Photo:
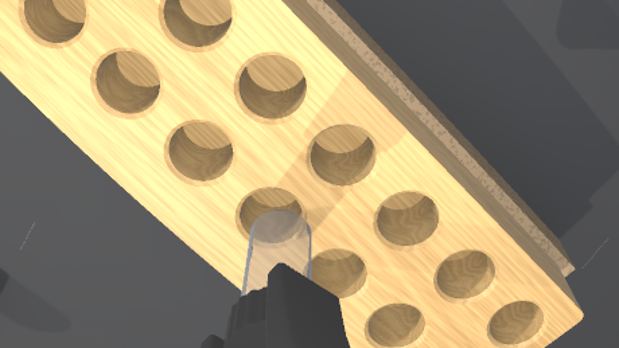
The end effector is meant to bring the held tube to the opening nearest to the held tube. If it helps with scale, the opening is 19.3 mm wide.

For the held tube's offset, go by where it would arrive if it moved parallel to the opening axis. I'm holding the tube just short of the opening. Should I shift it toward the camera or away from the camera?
I should shift it toward the camera.
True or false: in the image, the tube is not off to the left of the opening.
True
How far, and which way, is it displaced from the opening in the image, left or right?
3.4 mm right
